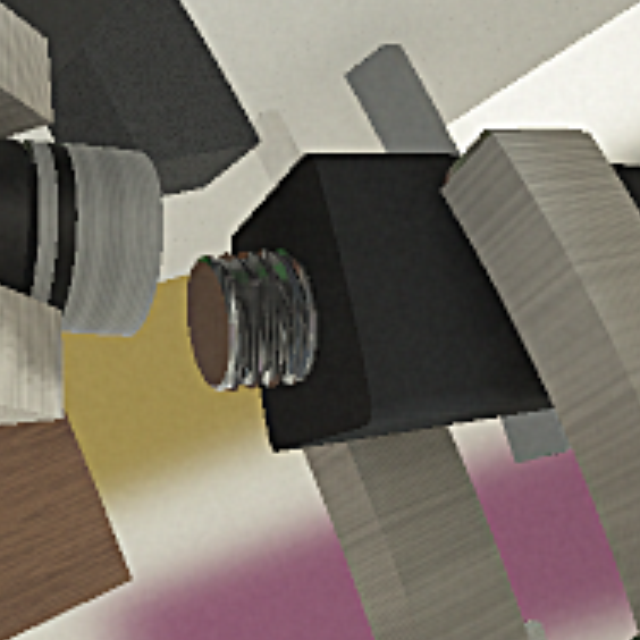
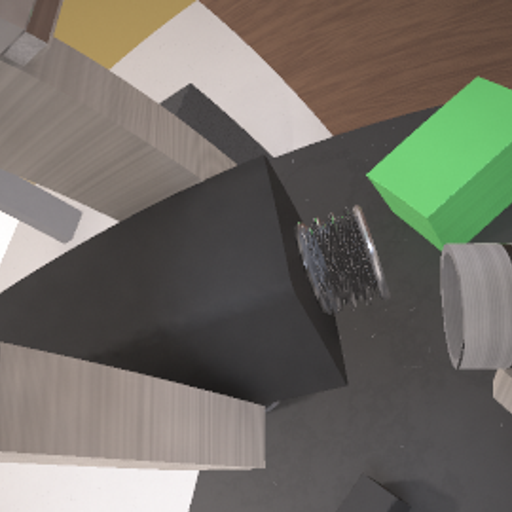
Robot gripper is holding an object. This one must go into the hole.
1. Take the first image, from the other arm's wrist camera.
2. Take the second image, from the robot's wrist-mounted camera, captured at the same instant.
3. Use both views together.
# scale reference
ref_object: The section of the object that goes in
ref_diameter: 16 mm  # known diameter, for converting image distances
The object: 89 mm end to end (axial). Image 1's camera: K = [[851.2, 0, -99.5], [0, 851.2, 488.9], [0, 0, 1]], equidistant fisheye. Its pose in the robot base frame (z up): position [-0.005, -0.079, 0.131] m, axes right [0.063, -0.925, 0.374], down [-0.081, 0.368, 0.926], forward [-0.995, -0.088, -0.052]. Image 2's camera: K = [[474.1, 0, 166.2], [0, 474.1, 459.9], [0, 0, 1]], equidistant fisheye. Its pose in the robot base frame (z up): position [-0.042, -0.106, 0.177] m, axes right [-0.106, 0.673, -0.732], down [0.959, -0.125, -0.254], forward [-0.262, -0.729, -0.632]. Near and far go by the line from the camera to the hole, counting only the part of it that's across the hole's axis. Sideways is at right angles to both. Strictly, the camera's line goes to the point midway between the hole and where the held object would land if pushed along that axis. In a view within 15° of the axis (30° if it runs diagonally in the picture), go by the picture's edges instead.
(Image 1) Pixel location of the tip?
(206, 324)

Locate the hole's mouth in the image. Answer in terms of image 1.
(130, 243)

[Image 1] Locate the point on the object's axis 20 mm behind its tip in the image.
(357, 309)

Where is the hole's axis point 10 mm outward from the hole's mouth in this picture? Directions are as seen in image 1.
(217, 253)

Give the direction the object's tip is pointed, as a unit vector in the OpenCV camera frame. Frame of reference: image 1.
[-0.99, 0.14, 0.05]

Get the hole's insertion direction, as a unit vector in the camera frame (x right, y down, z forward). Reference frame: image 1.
[-1.00, -0.02, -0.06]

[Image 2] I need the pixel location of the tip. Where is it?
(376, 251)

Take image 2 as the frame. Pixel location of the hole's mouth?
(451, 306)

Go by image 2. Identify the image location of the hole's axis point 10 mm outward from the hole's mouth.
(390, 308)

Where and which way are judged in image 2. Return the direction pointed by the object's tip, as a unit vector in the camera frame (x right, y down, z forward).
[0.84, -0.18, -0.51]

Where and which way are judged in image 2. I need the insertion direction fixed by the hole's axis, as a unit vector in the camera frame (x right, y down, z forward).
[0.91, -0.01, -0.42]

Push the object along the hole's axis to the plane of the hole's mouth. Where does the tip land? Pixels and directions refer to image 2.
(446, 248)

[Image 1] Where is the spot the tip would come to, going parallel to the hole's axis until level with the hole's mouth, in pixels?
(113, 316)

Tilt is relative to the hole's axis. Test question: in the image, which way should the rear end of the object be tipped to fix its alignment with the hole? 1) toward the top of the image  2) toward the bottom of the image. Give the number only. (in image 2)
1

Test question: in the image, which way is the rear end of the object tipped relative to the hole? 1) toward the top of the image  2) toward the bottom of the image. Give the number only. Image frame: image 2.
2

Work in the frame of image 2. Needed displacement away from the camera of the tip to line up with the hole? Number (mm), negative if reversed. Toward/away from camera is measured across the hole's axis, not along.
0.6

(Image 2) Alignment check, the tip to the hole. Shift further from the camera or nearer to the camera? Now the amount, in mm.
Further, 0.6 mm

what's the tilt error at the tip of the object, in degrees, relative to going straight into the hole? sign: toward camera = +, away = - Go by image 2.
+3°

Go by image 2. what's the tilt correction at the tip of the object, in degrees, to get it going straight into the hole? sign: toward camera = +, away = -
-3°

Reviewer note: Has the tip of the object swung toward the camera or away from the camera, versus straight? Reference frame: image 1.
The tip has swung 4° away from the camera.

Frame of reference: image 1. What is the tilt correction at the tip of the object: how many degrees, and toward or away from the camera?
4° toward the camera
